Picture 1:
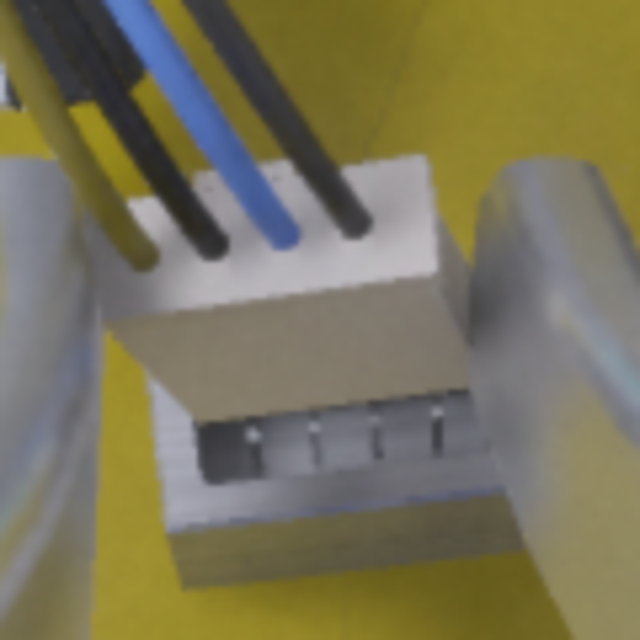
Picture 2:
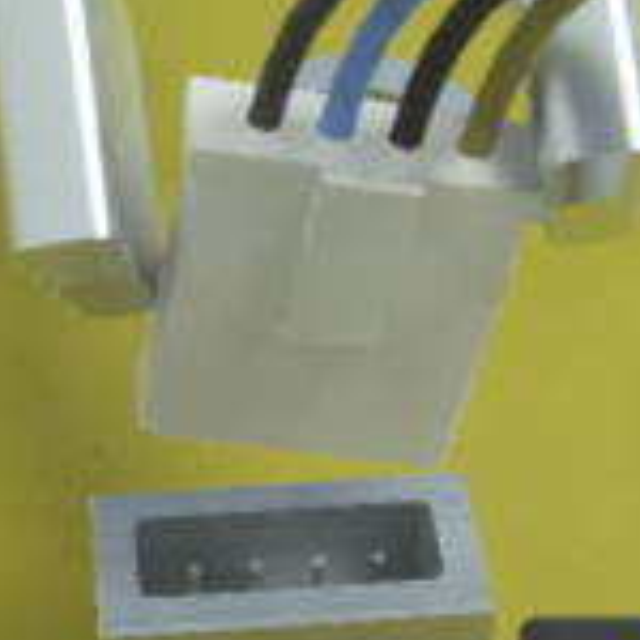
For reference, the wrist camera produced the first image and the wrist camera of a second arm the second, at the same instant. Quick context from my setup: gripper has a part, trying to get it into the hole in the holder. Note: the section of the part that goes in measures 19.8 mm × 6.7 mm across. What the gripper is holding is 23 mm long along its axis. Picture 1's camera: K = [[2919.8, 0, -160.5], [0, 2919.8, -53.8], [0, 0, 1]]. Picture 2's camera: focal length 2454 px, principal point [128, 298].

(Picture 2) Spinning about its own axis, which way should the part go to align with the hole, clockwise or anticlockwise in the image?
It should go anticlockwise.
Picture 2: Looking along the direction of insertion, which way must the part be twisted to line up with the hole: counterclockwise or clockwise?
counterclockwise
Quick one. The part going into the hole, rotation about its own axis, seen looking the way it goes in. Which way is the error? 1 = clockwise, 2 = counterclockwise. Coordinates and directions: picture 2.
1
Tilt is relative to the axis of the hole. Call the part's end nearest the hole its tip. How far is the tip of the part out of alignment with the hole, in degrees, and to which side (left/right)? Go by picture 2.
11 degrees, left
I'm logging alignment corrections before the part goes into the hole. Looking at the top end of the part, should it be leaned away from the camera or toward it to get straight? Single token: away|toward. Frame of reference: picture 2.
toward
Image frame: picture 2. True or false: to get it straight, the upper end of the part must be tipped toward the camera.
True
